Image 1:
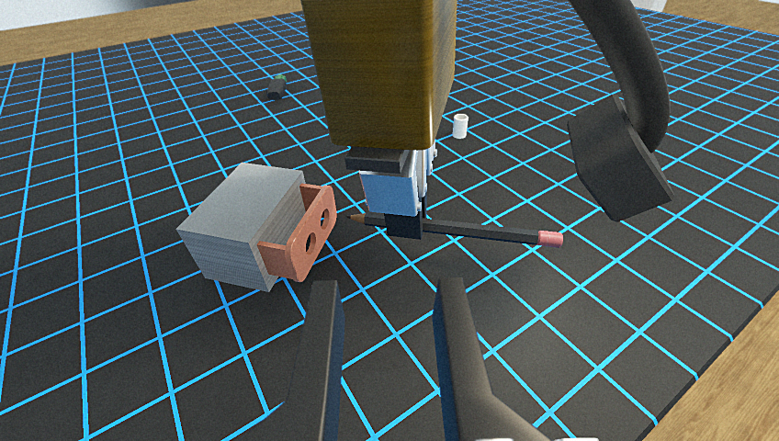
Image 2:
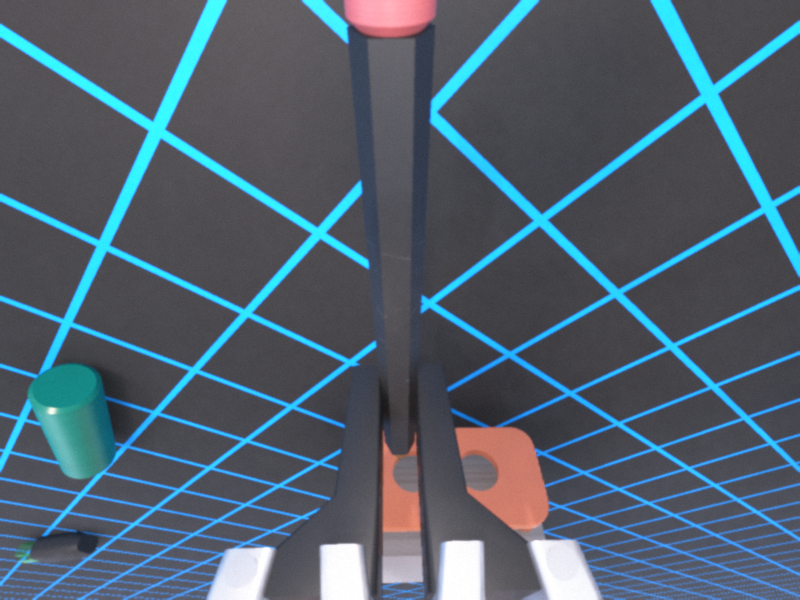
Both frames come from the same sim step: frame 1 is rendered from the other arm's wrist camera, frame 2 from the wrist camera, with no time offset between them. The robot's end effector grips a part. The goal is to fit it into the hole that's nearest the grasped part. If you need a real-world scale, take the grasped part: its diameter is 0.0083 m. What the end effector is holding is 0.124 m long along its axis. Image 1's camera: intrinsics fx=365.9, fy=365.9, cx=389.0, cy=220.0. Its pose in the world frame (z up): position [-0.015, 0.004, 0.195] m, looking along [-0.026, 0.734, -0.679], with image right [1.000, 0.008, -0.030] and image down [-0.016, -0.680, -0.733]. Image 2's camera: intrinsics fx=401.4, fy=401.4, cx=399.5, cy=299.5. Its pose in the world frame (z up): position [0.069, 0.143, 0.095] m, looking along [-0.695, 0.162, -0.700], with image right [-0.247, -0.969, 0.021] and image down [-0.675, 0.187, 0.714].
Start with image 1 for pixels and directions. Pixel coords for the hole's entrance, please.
(325, 219)
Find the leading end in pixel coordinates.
(346, 216)
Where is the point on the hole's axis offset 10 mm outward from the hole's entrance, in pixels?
(340, 221)
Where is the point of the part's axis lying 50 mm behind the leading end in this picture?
(426, 225)
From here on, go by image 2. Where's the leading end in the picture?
(400, 458)
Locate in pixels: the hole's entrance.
(412, 471)
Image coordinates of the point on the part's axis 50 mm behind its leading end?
(398, 371)
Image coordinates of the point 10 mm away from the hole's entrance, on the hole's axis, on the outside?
(413, 458)
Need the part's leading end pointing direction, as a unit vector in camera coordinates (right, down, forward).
[0.01, 0.66, 0.75]
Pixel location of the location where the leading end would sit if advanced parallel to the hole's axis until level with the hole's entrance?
(399, 474)
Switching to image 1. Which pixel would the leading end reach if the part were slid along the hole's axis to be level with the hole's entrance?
(327, 213)
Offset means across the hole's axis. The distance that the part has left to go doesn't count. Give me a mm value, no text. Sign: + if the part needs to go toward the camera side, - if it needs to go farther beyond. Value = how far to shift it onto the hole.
2.2
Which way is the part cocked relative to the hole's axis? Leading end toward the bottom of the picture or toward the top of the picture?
Down
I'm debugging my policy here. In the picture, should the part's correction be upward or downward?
Downward
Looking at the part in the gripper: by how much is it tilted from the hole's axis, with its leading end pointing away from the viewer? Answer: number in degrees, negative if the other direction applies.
2
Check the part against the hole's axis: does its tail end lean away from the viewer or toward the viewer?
Toward
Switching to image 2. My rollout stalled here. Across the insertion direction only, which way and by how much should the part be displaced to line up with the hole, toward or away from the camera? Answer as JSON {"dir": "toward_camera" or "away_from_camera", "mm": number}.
{"dir": "away_from_camera", "mm": 1.4}
